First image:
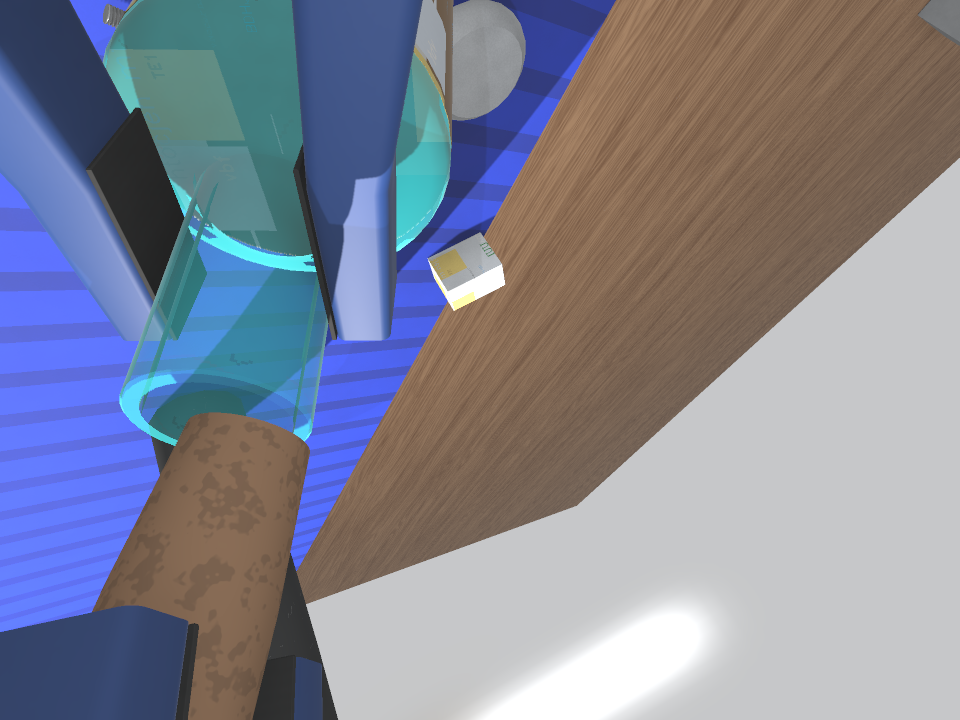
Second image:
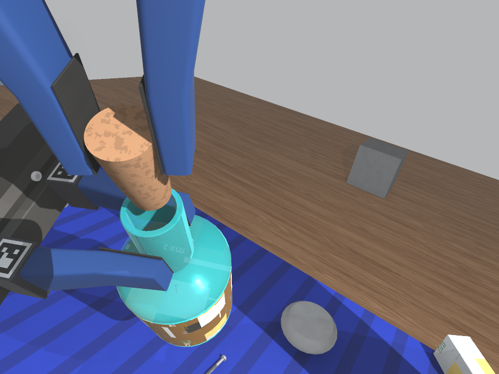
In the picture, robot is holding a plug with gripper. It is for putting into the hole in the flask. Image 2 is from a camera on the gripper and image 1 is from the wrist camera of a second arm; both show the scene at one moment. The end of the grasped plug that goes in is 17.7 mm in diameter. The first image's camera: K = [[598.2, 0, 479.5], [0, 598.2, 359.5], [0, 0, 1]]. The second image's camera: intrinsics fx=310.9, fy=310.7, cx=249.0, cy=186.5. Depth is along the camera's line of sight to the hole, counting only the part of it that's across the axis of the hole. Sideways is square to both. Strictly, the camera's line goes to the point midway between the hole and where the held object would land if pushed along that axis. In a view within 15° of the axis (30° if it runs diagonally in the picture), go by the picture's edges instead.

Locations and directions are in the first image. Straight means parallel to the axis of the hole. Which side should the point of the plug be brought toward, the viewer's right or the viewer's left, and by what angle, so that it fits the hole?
The viewer's left, 6°
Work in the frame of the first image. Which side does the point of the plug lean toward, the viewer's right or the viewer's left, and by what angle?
The viewer's right, 6°
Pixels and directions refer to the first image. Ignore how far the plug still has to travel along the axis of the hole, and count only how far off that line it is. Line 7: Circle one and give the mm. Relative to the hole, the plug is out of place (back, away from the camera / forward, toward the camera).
Forward, toward the camera, 3.0 mm
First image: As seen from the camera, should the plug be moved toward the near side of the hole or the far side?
far
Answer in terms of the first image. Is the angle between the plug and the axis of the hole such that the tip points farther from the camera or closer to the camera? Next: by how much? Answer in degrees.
6° closer
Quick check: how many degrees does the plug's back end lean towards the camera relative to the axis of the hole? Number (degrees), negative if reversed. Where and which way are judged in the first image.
-6
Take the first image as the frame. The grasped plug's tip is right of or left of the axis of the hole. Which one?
right
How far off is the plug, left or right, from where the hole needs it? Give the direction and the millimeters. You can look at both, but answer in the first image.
4.0 mm right
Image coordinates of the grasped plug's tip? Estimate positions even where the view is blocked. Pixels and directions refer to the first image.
[250, 439]
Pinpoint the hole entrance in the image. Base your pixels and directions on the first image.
[219, 420]
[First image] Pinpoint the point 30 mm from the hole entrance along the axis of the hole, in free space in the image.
[152, 684]
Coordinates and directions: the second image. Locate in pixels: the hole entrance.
[151, 208]
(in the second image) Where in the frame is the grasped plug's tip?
[151, 192]
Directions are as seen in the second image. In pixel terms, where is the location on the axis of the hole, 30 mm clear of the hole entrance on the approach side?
[129, 156]
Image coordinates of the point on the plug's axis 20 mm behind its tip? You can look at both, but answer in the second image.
[137, 165]
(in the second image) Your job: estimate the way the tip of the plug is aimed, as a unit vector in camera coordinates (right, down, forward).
[-0.06, 0.45, 0.89]
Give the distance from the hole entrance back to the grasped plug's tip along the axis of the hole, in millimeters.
3.4
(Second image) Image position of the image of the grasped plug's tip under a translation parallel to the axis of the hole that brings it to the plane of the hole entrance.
[153, 197]
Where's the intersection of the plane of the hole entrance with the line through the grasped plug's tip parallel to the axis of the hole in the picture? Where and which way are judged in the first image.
[255, 415]
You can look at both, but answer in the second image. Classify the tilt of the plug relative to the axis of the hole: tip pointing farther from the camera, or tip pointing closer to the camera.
farther
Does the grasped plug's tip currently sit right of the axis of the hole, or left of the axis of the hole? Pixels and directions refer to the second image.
right
